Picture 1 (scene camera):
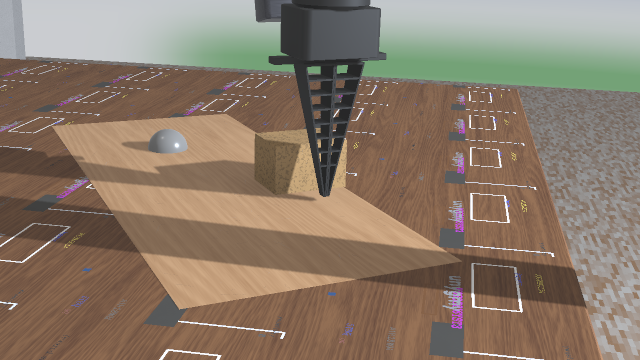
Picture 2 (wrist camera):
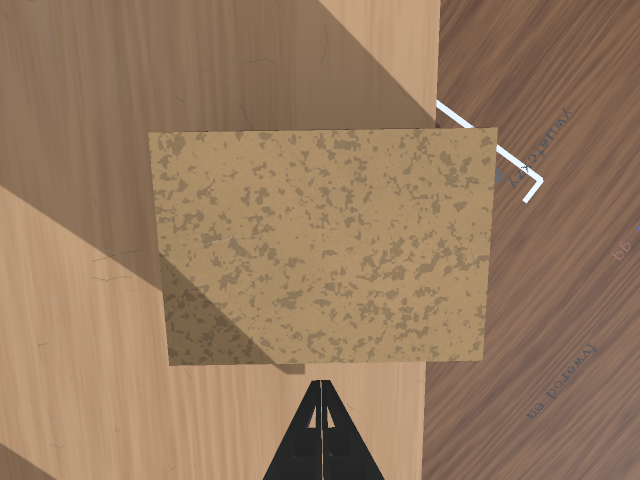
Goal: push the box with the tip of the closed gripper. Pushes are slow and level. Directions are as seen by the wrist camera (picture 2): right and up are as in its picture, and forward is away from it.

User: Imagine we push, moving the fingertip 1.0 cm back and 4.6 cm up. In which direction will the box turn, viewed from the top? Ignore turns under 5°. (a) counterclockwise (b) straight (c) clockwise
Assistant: b

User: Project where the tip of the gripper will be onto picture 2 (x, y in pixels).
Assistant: (320, 254)

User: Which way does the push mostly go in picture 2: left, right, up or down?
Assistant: up
